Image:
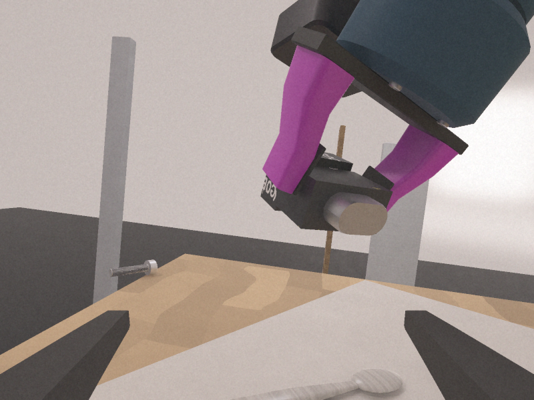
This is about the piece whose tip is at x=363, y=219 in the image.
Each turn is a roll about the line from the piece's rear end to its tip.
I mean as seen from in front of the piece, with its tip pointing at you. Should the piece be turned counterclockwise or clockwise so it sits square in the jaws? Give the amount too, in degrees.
clockwise, 12.6°
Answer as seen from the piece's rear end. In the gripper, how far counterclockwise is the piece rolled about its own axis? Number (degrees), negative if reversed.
-12.6
